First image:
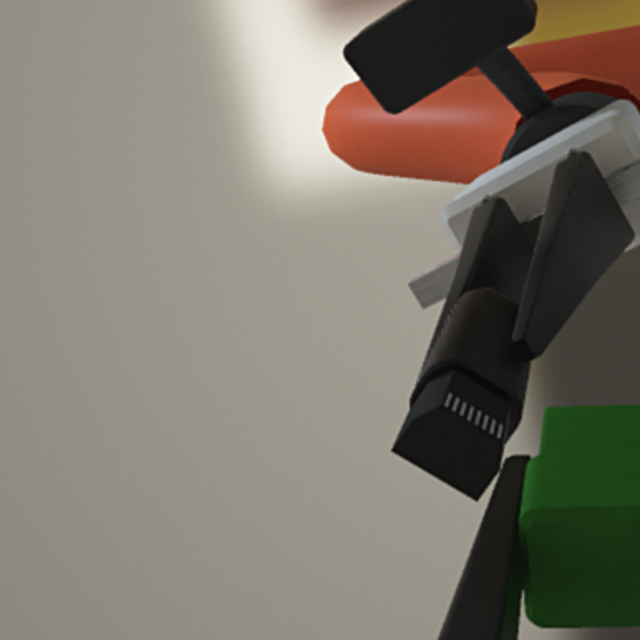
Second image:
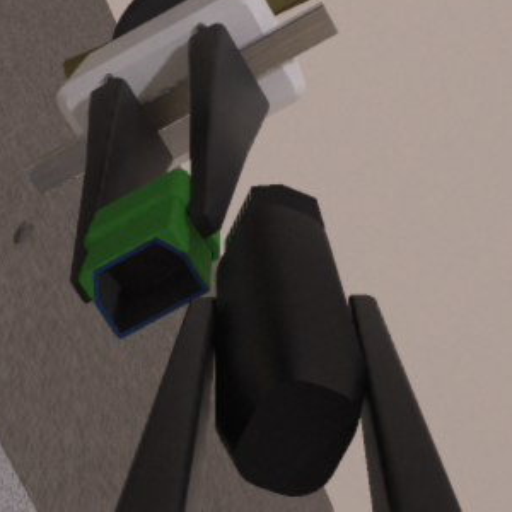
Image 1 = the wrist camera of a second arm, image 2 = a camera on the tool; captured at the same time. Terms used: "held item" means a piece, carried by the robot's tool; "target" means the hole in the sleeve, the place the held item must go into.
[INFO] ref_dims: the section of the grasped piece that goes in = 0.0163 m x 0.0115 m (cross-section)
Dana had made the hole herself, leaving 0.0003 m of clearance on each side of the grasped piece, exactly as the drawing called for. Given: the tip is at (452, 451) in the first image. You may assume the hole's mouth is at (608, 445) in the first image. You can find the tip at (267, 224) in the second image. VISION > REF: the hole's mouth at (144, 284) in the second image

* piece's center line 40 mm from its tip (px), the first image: (489, 332)
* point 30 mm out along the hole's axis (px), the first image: (604, 346)
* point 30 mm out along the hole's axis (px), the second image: (118, 407)
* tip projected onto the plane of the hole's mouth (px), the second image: (267, 223)
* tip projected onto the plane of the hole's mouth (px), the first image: (451, 453)
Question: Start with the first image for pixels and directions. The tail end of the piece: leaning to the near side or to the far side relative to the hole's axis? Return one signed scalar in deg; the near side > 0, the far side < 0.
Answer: -2
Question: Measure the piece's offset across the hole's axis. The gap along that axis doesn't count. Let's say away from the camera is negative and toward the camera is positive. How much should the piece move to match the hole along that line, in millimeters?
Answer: +5 mm
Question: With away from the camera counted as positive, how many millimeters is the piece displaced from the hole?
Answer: 5 mm
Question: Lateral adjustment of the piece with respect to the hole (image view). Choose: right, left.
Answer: Right
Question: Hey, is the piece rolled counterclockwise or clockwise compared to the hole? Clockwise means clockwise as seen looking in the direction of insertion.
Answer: counterclockwise
